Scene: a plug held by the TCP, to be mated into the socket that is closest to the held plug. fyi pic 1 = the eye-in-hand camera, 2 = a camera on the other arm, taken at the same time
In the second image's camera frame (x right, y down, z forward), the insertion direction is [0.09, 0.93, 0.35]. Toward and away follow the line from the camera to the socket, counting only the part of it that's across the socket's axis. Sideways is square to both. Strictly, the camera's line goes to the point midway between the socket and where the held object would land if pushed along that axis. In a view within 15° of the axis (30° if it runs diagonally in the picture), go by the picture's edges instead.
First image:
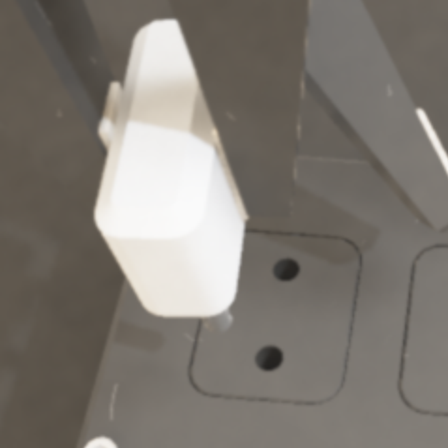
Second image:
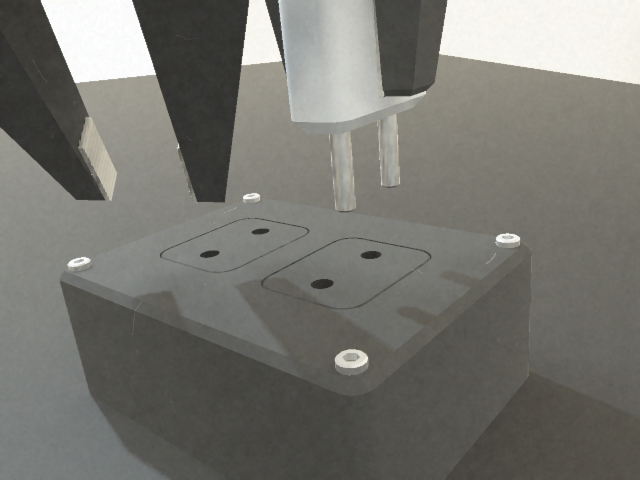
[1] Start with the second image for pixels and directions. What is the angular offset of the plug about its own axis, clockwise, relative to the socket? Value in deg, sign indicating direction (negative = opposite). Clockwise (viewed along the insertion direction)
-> -4
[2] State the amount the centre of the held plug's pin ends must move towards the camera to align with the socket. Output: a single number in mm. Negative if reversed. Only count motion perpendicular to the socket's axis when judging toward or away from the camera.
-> -2.2
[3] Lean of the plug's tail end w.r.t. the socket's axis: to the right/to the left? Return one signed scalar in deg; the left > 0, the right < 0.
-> 0
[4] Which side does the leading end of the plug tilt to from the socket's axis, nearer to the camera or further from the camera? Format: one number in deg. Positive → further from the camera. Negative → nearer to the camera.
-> 0
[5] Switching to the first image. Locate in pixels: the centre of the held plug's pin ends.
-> [225, 273]
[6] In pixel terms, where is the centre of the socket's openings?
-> [278, 312]
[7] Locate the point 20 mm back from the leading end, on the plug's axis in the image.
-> [201, 210]
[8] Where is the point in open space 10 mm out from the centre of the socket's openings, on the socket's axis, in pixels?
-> [270, 287]
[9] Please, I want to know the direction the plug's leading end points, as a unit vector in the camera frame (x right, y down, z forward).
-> [-0.03, 0.49, 0.87]
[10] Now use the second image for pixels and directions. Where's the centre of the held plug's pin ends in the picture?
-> [369, 197]
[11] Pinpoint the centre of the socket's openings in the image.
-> [347, 268]
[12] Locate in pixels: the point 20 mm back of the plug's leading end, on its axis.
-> [363, 106]
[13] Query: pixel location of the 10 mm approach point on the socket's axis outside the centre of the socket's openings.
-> [344, 228]
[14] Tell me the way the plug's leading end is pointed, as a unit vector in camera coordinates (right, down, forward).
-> [0.09, 0.93, 0.35]
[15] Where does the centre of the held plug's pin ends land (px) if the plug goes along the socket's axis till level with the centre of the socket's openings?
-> [374, 270]
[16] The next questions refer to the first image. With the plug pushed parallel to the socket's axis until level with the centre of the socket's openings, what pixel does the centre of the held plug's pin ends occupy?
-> [243, 319]
